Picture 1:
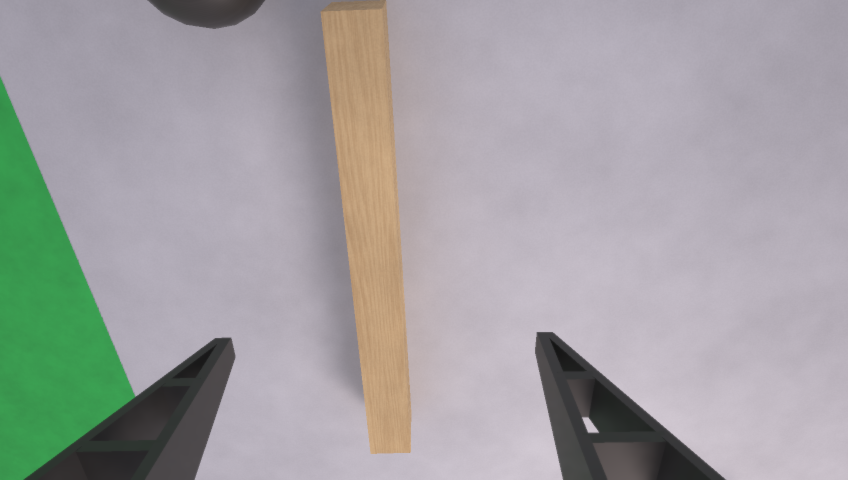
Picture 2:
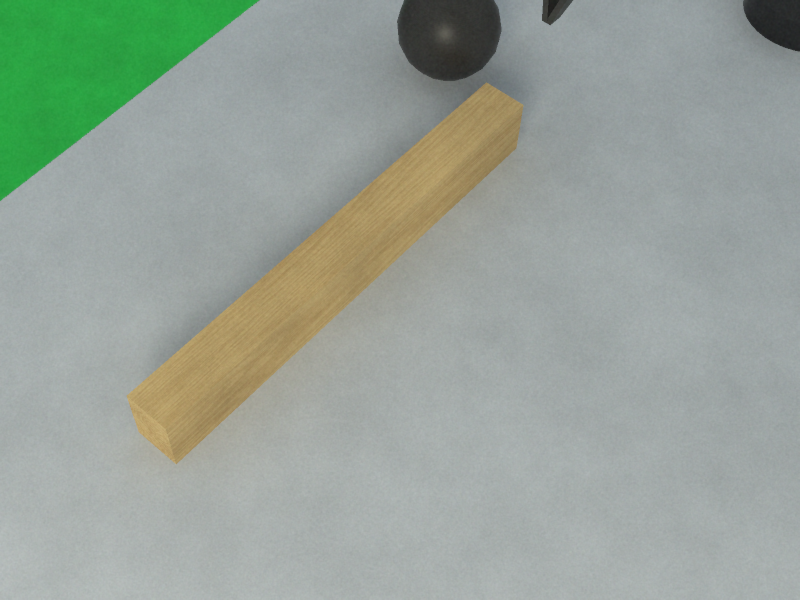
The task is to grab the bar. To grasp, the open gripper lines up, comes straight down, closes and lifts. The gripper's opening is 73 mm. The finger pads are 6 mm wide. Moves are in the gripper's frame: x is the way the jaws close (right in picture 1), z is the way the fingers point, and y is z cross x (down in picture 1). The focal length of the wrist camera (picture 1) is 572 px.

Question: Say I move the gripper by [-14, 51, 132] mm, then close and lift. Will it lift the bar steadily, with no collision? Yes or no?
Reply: Yes

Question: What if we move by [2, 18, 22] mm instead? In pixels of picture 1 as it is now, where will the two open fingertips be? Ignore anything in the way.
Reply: [271, 347] and [522, 343]

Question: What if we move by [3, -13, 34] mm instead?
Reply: [271, 233] and [529, 229]
